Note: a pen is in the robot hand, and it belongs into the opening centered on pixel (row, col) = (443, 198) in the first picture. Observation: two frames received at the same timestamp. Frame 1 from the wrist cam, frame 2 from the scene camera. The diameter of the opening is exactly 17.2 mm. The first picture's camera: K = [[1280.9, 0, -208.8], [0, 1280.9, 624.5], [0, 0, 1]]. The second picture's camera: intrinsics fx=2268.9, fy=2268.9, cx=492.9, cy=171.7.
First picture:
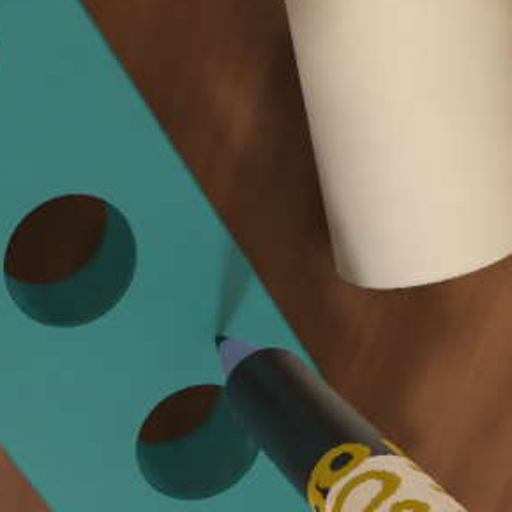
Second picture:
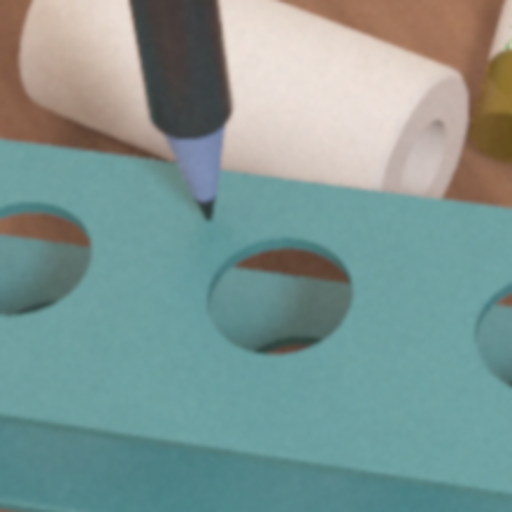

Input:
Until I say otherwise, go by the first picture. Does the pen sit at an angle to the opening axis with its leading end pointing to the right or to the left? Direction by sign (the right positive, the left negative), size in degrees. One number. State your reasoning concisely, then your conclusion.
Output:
Leading end at (218, 338)
50 mm back along its center line: (364, 489)
If it were straight, that would be at (351, 489)
The difference has a component of 12.9 px to the right
At about 10.18 px/mm, that's 12.9 / 10.18 = 1.3 mm
Its tail end leans asin(1.3 / 50) = 1° that way, so its leading end points to the left
Answer: -1

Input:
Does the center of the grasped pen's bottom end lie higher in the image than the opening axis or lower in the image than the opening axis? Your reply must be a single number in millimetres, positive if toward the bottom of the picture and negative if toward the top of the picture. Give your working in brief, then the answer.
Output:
Leading end at (218, 338), opening at (198, 443)
Gap along the axis ≈ 0.2 mm
Pushed straight in, it lands at (217, 338)
Its miss has a component of 107.0 px toward the top of the picture
Scale that way ≈ 7.15 px/mm
Offset = 107.0 / 7.15 = 15.0 mm
Answer: -15.0
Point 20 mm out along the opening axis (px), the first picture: (238, 502)
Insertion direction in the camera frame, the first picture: [0.03, -0.49, 0.87]
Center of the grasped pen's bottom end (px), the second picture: (208, 218)
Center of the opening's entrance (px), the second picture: (280, 295)
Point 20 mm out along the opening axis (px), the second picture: (262, 186)
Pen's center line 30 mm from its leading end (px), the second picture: (181, 45)
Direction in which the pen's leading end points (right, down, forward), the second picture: [0.01, 0.65, 0.76]
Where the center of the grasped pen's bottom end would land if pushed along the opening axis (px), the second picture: (208, 218)
